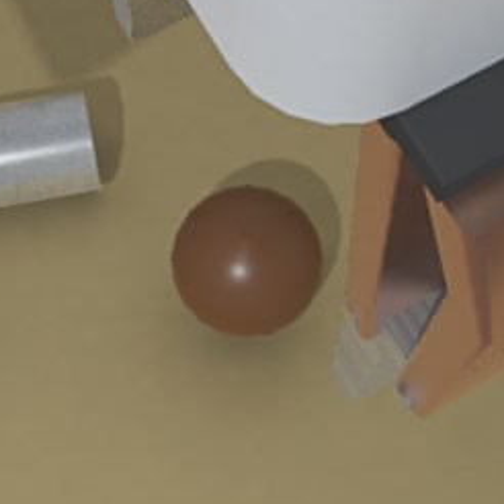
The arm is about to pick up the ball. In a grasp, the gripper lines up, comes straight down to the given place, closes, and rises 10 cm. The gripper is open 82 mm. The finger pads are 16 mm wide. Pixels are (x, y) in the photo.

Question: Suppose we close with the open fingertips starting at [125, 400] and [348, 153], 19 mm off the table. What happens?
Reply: It's held firmly, and lifts cleanly.
